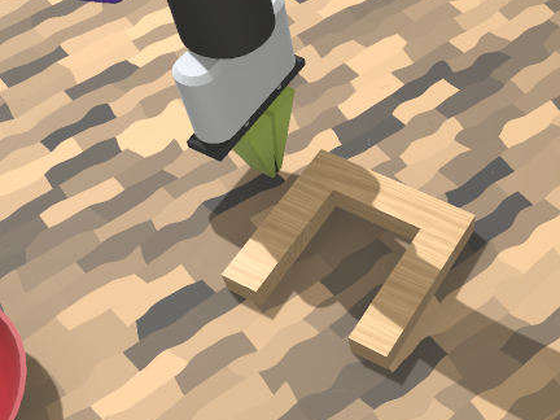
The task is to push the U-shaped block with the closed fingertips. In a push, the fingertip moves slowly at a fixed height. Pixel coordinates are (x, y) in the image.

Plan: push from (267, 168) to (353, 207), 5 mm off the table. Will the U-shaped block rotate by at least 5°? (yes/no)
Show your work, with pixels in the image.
In the image, it goes mostly right.
The center of mass is at (360, 240).
The push's line passes above the center of mass.
Pushing right, above the center of mass, turns it clockwise.
Answer: yes
